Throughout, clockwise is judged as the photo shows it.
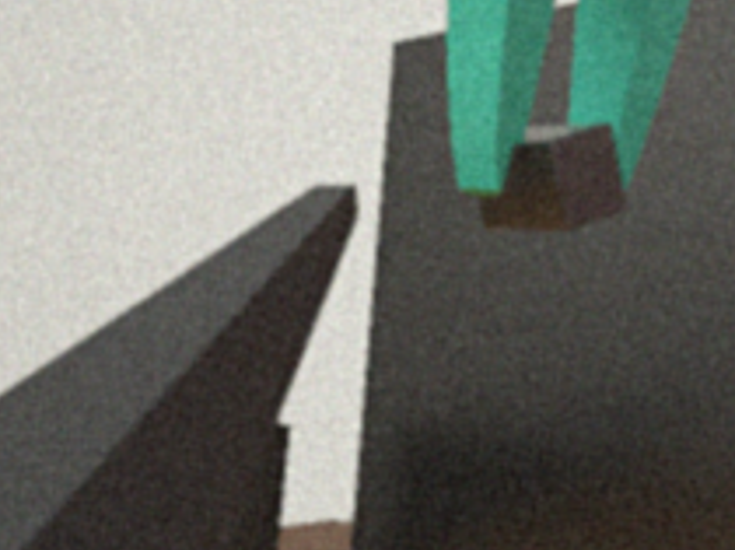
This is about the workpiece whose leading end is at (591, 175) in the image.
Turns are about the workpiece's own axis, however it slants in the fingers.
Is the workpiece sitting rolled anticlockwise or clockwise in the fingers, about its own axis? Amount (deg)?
Anticlockwise, 25°

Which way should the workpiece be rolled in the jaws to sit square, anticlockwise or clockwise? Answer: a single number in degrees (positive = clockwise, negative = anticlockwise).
25
